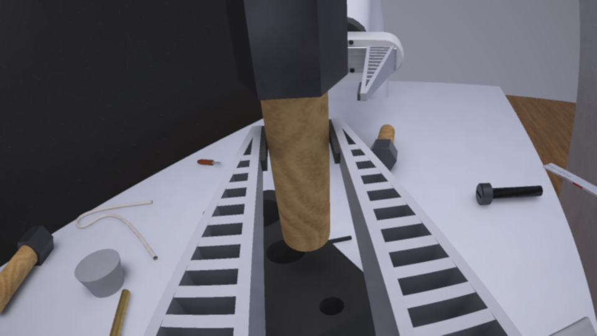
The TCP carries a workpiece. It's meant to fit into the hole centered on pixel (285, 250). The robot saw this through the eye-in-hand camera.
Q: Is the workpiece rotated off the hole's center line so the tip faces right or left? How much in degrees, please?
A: 0°
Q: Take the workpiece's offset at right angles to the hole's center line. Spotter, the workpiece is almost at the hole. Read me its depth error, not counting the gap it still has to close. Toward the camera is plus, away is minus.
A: +24.7 mm
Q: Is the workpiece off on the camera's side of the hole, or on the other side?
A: the camera's side
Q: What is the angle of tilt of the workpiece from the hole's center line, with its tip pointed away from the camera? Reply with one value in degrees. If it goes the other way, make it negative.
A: 16
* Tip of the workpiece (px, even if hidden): (306, 234)
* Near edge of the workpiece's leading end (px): (309, 250)
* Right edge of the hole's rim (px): (305, 247)
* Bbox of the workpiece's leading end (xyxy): [285, 218, 327, 250]
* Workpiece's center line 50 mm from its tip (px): (299, 157)
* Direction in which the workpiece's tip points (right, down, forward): [0.07, 0.77, 0.63]
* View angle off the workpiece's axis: 39°
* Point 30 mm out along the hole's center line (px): (279, 210)
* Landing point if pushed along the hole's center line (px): (311, 273)
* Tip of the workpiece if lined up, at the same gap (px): (279, 213)
